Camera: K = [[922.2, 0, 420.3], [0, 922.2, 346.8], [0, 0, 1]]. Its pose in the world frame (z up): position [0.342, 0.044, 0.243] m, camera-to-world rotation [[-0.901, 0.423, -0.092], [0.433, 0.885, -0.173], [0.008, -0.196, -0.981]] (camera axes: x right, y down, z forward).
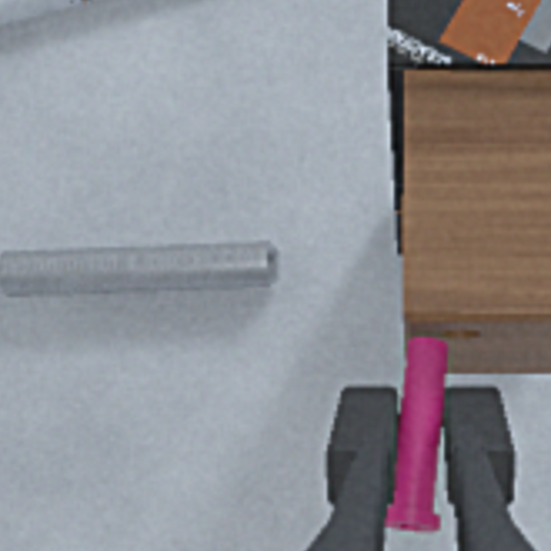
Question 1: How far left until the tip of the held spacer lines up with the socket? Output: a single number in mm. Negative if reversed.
-5
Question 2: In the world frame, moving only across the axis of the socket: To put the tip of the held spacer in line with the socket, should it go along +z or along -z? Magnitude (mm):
Can't tell exactly from this view: probably between 4 mm -z and 7 mm +z. I'd look again from closer, or from another side.
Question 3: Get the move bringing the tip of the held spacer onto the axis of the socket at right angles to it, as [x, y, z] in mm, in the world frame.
[-4.7, 2.3, 0.7]
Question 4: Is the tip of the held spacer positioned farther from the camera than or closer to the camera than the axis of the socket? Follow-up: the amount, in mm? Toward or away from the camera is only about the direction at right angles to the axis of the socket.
Hard to tell from this view: somewhere between 5 mm closer and 7 mm farther. A closer look or another angle would help.
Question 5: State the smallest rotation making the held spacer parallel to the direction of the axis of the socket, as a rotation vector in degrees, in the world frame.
[-8, 4, 6]
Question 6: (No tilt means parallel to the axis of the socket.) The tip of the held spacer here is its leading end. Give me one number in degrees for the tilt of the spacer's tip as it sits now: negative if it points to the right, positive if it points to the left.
-5°
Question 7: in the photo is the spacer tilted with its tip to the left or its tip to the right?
right
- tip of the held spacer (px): (428, 344)
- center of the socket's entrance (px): (459, 334)
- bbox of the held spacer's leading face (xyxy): [407, 337, 449, 352]
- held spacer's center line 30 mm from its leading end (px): (410, 525)
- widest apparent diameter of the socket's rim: 43 px
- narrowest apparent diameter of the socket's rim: 9 px
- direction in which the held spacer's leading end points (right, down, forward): [0.10, -0.94, 0.34]
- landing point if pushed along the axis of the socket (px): (428, 335)
